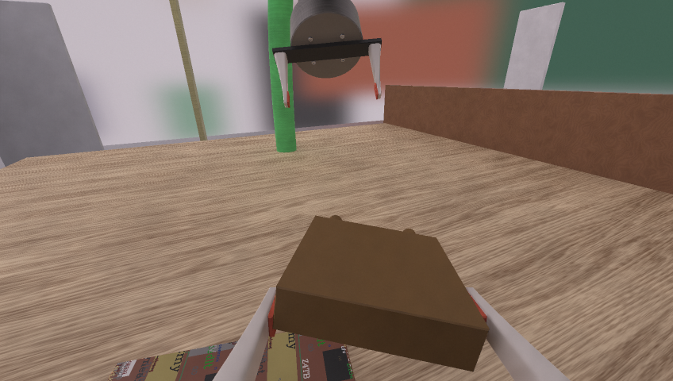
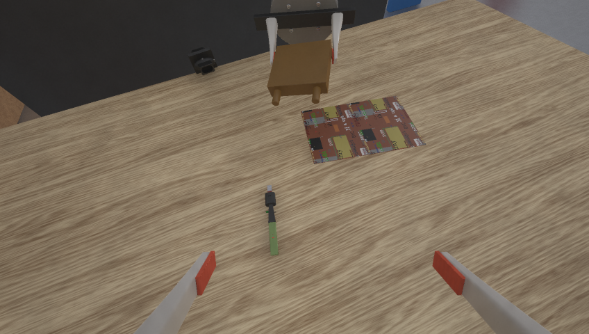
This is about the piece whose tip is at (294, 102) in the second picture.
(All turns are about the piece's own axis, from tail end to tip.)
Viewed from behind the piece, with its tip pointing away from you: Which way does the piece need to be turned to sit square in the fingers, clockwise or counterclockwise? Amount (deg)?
9° counterclockwise
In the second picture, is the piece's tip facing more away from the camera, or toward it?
toward
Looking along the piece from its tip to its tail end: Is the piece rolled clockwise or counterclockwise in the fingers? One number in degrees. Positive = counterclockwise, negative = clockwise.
+9
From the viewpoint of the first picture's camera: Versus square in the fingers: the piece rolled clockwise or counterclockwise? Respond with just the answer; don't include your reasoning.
clockwise
